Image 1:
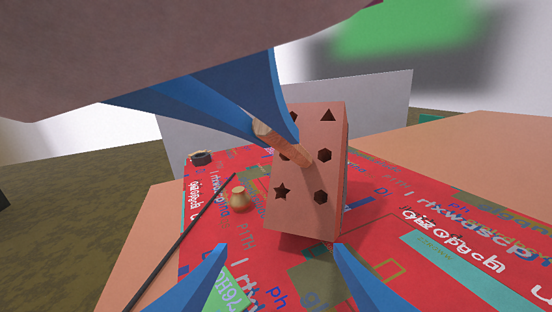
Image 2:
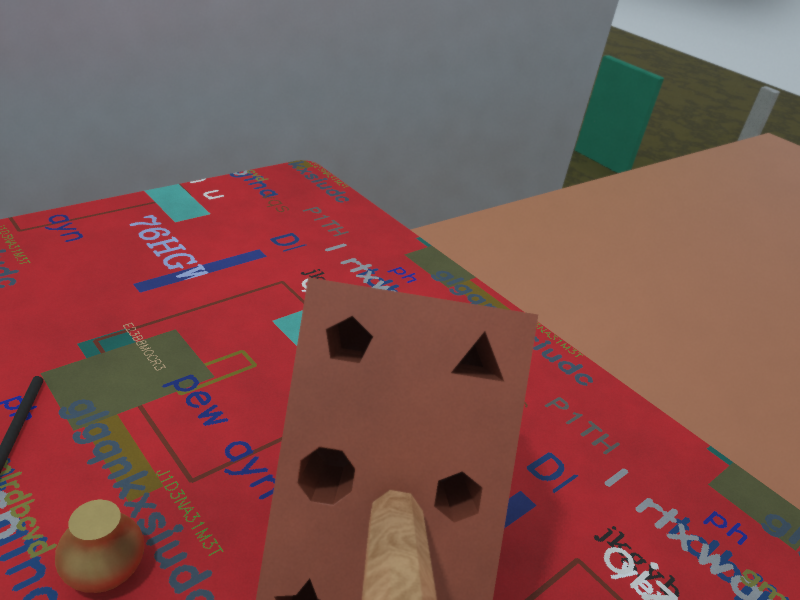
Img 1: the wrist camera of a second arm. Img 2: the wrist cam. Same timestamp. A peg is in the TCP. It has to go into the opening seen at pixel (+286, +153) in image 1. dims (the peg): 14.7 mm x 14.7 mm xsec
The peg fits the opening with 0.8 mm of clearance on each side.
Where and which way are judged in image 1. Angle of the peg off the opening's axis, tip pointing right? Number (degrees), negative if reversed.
0

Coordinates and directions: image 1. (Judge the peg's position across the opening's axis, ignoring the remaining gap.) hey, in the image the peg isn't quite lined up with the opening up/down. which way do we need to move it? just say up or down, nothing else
up

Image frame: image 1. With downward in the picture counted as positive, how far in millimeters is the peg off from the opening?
+10.3 mm
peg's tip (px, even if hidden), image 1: (305, 160)
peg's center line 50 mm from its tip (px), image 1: (289, 146)
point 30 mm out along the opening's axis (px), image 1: (276, 145)
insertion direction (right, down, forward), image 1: [0.35, 0.24, 0.91]
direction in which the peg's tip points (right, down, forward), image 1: [0.35, 0.24, 0.91]
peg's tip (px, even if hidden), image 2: (396, 516)
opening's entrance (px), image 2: (326, 476)
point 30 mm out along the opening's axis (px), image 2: (315, 505)
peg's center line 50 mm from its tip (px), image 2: (397, 586)
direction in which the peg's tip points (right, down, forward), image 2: [-0.01, 0.00, 1.00]
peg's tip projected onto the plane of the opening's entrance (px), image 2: (395, 511)
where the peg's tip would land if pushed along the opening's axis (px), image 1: (306, 161)

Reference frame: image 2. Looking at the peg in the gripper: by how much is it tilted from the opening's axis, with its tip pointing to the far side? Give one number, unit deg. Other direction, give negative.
0

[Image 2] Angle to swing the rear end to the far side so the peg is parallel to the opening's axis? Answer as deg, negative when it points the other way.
0
